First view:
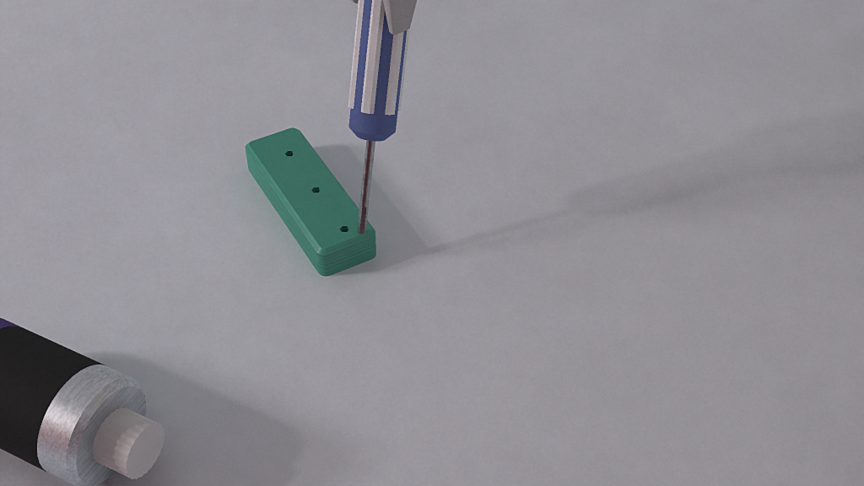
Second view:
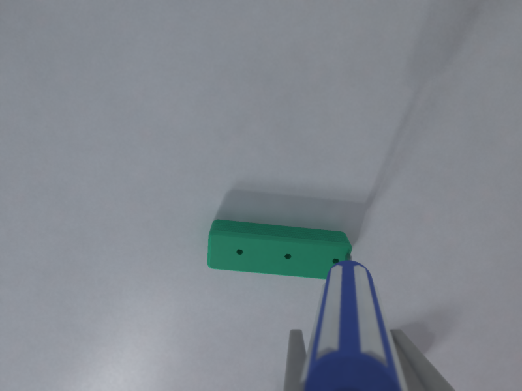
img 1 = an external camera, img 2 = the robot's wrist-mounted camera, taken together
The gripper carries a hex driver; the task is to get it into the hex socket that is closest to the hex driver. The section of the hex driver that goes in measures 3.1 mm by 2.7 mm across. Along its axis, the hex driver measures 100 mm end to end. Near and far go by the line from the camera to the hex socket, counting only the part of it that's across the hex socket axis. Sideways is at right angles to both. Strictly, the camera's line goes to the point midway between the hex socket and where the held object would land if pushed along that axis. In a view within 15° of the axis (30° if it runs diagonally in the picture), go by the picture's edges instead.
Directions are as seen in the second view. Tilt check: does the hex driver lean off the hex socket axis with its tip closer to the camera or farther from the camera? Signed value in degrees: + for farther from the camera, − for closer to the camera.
26
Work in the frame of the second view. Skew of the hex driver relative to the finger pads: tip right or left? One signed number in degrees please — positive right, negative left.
16
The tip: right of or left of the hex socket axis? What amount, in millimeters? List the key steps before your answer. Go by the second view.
Tip at (348, 256), hex socket at (335, 261)
Gap along the axis ≈ 0.7 mm
Pushed straight in, it lands at (348, 255)
Its miss has a component of 13.7 px right
Scale that way ≈ 2.09 px/mm
Offset = 13.7 / 2.09 = 6.6 mm
=> Right, 6.6 mm
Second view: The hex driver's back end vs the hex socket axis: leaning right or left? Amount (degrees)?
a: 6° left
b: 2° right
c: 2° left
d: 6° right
a
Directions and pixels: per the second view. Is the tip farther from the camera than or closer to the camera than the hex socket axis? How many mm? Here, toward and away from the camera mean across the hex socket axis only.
Closer, 0.7 mm
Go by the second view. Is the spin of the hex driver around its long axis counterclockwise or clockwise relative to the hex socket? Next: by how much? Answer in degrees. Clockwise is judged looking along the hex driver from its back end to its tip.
Can't tell exactly from this view: probably between 18° clockwise and 15° counterclockwise. A closer look or another angle would help.
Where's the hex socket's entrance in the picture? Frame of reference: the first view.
(344, 229)
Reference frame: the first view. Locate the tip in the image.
(361, 232)
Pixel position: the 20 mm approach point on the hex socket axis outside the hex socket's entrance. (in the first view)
(341, 186)
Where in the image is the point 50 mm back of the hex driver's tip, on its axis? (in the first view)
(376, 92)
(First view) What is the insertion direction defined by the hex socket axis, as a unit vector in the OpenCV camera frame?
[0.00, 0.71, 0.70]
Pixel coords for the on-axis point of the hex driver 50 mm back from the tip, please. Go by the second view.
(349, 295)
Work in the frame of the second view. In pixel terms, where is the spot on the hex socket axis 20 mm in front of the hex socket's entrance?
(346, 290)
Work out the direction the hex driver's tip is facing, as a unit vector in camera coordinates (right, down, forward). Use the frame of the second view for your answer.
[0.28, -0.05, 0.96]
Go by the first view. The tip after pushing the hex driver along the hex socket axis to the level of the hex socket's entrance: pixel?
(361, 234)
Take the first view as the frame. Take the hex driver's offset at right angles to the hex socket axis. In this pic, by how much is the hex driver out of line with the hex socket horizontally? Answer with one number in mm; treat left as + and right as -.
-5.8 mm
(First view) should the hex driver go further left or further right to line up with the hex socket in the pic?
further left
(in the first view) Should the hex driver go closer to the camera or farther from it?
Farther
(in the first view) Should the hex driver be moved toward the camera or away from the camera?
away from the camera
